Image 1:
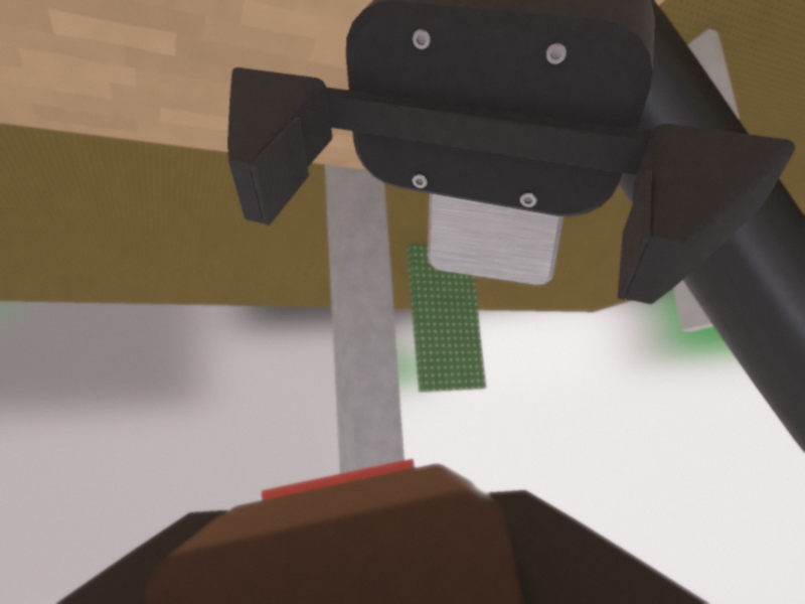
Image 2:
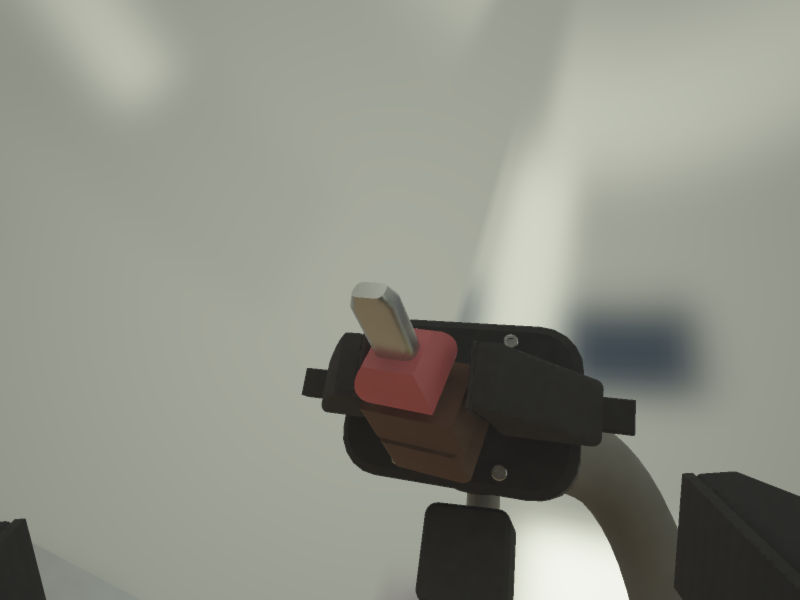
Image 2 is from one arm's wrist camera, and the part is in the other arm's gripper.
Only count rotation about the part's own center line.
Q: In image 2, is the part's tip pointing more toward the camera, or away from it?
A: Toward

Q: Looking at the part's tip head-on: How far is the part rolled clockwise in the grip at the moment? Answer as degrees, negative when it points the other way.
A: +7
